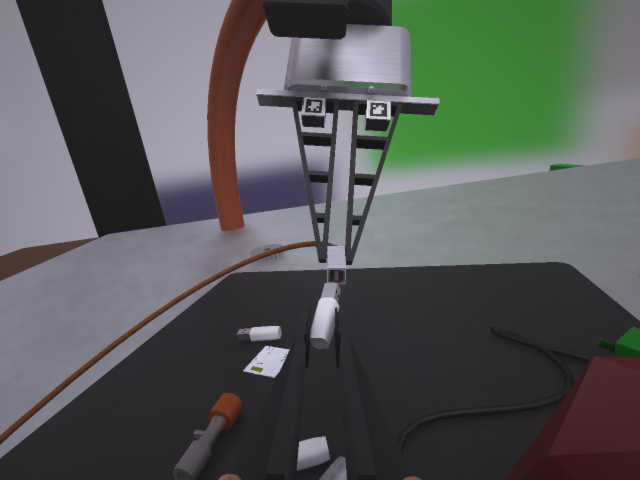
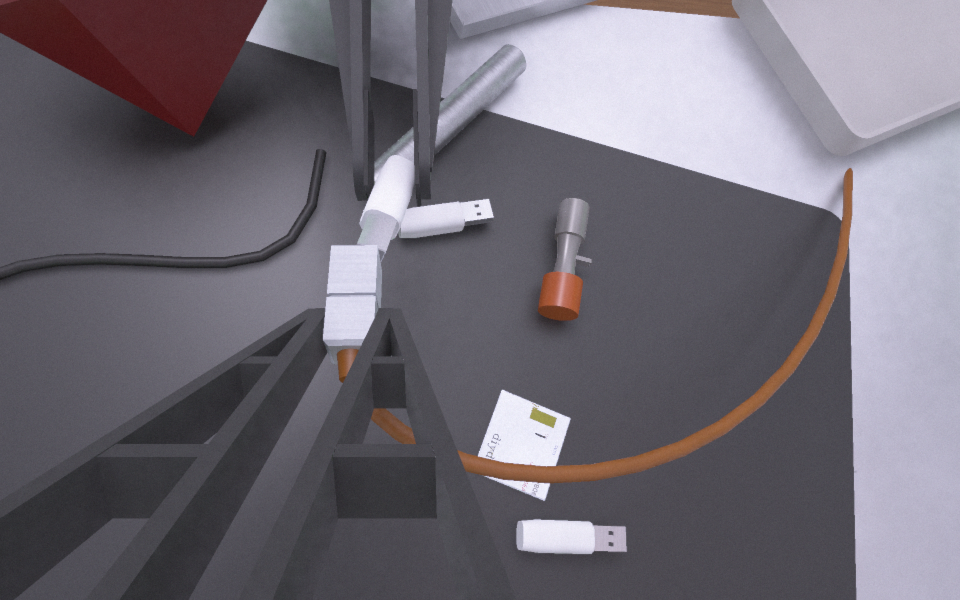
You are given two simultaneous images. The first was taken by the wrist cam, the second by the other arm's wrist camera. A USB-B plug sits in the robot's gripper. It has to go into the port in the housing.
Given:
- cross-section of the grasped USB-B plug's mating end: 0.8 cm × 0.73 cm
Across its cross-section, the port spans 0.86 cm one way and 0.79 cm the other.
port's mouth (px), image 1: (336, 276)
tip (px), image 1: (333, 286)
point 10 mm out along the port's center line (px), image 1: (336, 286)
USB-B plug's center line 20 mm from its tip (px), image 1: (326, 315)
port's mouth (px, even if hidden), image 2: (357, 259)
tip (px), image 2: (367, 256)
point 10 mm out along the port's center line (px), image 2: (359, 226)
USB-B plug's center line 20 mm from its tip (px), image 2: (386, 206)
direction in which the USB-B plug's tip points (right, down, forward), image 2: [-0.14, 0.73, -0.67]
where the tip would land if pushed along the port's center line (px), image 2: (367, 269)
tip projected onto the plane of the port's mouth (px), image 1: (333, 282)
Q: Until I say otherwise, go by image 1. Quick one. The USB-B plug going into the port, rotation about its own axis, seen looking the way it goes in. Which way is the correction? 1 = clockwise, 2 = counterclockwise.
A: 1
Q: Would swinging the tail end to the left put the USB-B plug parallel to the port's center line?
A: no
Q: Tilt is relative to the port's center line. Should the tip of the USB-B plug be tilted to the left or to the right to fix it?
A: The tip should be tilted to the left.
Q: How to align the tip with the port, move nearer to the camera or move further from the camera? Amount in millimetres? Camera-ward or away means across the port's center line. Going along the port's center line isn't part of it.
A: nearer, 4.5 mm
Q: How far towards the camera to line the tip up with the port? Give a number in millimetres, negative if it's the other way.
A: 4.5
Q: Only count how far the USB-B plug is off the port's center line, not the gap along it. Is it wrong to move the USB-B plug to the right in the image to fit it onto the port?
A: No
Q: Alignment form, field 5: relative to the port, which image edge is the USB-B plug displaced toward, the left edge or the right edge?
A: Left edge
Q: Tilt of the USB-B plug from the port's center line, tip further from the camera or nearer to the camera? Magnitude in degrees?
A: nearer, 11°
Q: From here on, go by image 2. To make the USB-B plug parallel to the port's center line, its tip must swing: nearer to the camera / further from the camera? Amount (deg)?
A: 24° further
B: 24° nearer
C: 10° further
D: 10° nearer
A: C
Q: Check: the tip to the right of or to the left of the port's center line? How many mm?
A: right, 2.4 mm
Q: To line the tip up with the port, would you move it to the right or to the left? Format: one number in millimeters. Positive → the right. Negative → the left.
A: -2.4
